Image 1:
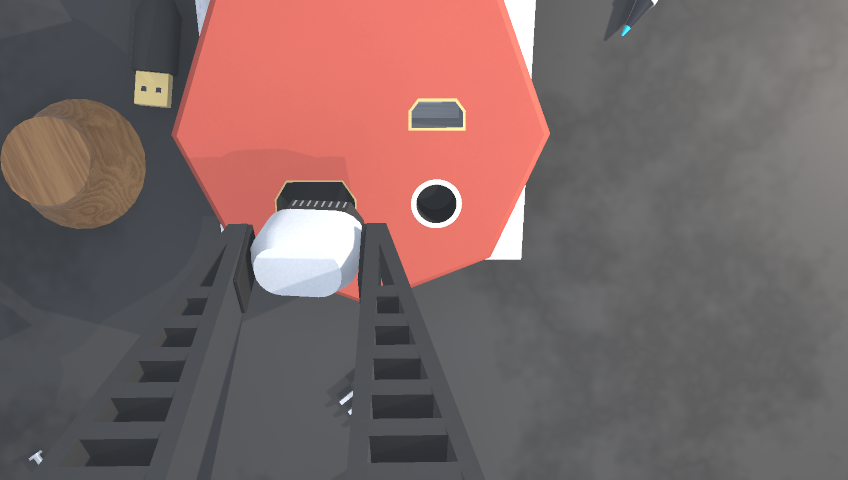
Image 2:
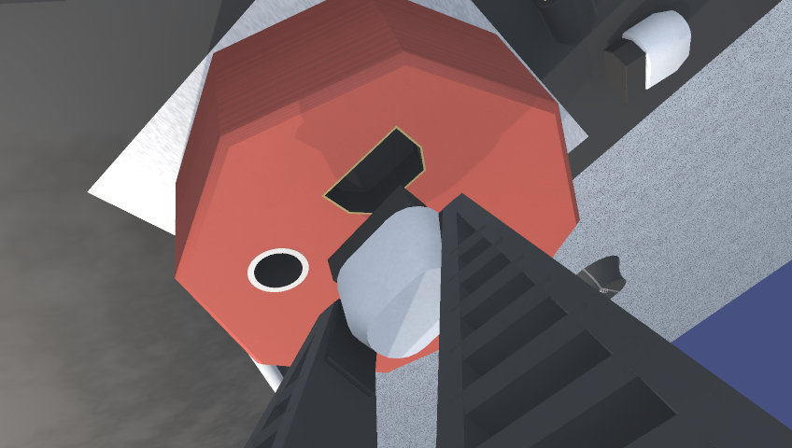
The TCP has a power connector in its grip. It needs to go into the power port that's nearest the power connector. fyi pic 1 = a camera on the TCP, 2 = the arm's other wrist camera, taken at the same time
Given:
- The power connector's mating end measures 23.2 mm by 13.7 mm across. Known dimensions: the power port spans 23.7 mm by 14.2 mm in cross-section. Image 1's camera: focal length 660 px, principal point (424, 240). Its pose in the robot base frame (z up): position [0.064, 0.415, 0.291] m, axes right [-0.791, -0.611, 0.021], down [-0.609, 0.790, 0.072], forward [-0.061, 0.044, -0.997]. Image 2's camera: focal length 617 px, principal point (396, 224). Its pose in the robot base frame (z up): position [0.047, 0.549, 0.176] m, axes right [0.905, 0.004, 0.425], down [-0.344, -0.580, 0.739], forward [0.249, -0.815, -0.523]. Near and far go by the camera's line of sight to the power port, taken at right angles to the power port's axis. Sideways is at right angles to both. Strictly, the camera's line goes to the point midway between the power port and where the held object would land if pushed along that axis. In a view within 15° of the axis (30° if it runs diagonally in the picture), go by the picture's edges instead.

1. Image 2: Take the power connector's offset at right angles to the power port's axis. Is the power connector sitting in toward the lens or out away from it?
out

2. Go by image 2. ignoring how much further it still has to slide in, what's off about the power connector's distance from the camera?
it's too far

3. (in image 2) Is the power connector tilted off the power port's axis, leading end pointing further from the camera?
Yes

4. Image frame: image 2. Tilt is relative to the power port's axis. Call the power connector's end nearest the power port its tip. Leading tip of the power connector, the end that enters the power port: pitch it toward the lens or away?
Toward the lens
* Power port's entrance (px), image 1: (315, 204)
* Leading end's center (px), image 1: (323, 222)
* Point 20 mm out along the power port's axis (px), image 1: (306, 226)
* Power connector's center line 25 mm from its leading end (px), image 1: (299, 268)
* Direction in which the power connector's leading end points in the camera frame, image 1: [0.10, -0.47, 0.88]
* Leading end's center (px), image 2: (385, 238)
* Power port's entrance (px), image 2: (379, 177)
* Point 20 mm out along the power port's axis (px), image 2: (401, 232)
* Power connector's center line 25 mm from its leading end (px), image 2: (415, 307)
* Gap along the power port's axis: 18 mm
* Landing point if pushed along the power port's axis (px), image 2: (367, 190)
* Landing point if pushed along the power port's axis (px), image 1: (330, 203)
